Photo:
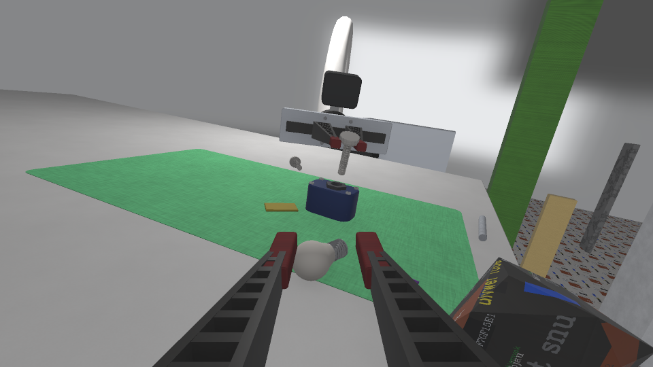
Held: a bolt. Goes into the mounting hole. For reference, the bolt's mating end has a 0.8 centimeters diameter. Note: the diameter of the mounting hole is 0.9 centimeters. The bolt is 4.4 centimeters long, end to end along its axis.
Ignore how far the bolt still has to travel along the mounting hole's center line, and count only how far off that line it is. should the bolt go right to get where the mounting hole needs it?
no

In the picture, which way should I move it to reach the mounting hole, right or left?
left

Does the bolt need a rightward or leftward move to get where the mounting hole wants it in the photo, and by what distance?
Leftward, 3.2 mm

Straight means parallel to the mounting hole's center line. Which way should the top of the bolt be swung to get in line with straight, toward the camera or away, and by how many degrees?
Away from the camera, 21°

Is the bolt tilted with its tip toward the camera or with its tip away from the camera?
It's tilted 21° with its tip away from the camera.

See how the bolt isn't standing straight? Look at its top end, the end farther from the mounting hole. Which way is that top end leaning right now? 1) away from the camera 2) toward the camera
2

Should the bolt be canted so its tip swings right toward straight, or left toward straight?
Right

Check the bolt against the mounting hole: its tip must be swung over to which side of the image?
Right

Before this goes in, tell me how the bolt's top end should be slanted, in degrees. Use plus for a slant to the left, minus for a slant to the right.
+3°
